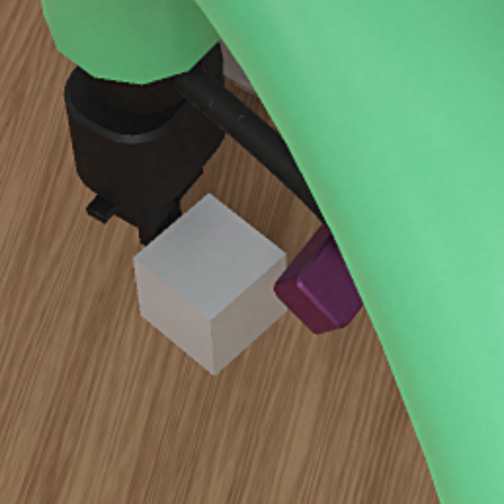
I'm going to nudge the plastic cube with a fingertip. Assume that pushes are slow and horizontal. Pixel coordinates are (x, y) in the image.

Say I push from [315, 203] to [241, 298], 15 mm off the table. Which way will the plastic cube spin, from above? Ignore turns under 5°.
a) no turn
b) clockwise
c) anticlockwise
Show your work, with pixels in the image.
In the image, it goes mostly down.
The center of mass is at [211, 285]. Projected to the push's height, it's at [212, 296].
The push's line passes right of the center of mass.
Pushing down, right of the center of mass, turns it clockwise.
Answer: b
